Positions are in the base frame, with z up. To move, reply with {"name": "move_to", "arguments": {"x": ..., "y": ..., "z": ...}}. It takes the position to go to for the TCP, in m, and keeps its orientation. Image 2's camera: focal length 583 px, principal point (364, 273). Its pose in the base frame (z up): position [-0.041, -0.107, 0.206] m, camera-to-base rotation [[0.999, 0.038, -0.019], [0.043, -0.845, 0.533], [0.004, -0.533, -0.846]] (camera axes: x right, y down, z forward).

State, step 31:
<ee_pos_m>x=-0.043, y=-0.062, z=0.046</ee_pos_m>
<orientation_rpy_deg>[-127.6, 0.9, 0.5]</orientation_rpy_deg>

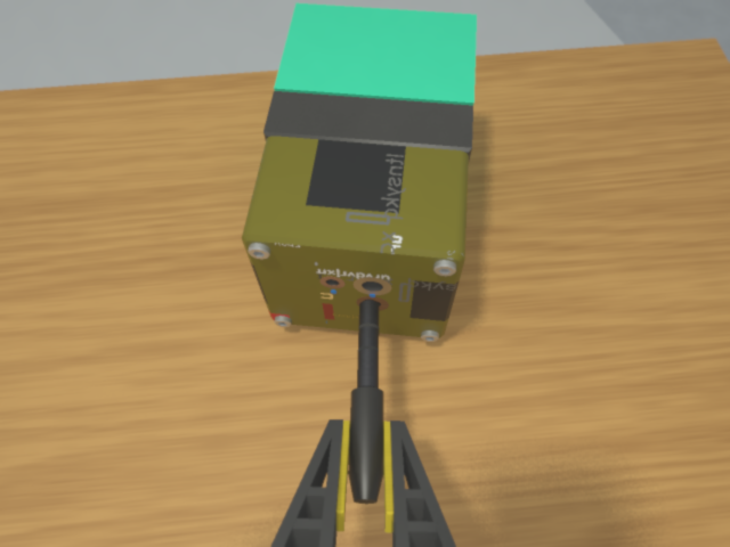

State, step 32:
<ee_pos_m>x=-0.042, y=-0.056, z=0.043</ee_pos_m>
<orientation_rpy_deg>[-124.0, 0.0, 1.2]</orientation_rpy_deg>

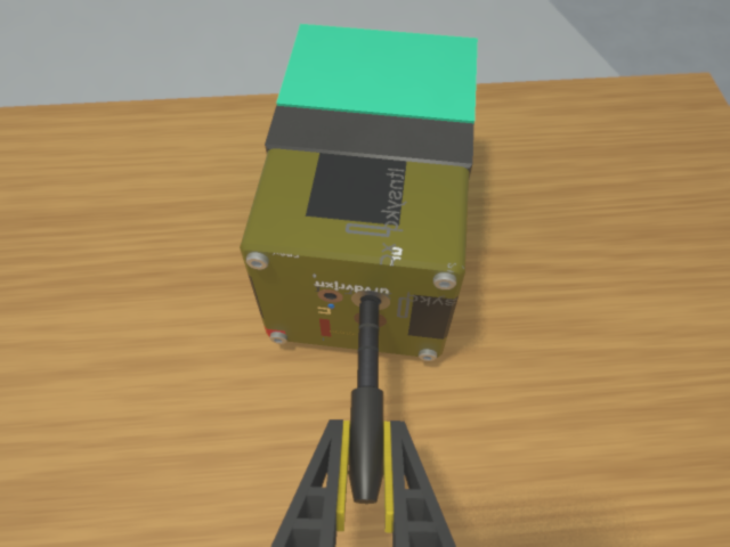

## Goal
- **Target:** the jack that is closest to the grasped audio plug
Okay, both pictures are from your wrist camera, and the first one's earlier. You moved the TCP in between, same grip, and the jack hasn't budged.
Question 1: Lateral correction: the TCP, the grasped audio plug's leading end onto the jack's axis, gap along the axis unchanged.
{"name": "move_to", "arguments": {"x": -0.042, "y": -0.056, "z": 0.044}}
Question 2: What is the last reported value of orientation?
[-124.0, 0.0, 1.2]
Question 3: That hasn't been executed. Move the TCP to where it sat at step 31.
{"name": "move_to", "arguments": {"x": -0.043, "y": -0.062, "z": 0.046}}
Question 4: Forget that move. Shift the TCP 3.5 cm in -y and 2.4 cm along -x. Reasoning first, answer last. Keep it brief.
Now at x=-0.042, y=-0.056, z=0.043
Move by x=-0.024, y=-0.035, z=0.000
x: -0.042 - 0.024 = -0.066
y: -0.056 - 0.035 = -0.091
z: 0.043 + 0.000 = 0.043
Answer: {"name": "move_to", "arguments": {"x": -0.066, "y": -0.091, "z": 0.043}}
